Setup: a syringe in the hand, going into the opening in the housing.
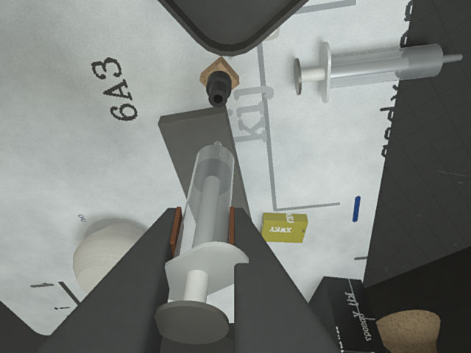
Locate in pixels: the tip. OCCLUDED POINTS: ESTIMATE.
(217,144)
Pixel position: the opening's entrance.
(217,99)
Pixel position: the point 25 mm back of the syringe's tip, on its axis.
(212,177)
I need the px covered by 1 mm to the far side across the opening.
1.8
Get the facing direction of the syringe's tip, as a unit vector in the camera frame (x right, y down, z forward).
[0.04, -0.62, 0.78]
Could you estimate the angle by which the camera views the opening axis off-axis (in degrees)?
26
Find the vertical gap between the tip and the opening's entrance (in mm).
25.6
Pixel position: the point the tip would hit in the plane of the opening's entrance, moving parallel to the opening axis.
(219,117)
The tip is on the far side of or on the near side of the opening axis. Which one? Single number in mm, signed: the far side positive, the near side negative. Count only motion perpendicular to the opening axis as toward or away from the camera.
10.2
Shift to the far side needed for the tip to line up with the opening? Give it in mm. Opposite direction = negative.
-10.2
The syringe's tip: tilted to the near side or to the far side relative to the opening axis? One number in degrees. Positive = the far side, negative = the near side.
0
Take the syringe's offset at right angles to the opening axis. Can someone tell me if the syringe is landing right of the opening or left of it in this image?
It's landing right of it.
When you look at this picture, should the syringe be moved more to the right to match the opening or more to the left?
left
